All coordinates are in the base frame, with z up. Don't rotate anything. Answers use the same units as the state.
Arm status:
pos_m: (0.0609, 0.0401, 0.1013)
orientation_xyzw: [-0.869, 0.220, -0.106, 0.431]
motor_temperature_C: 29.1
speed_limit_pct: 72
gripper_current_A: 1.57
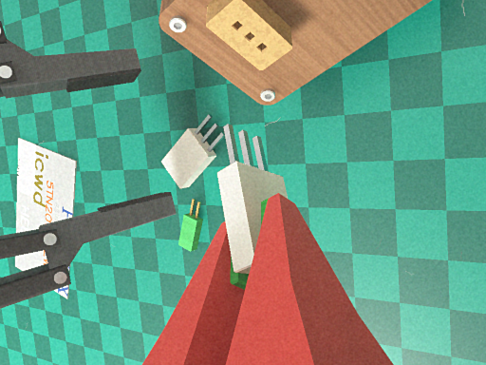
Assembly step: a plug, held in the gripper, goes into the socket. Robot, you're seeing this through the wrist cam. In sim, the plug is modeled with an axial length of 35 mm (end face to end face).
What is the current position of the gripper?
(0.0609, 0.0401, 0.1013)
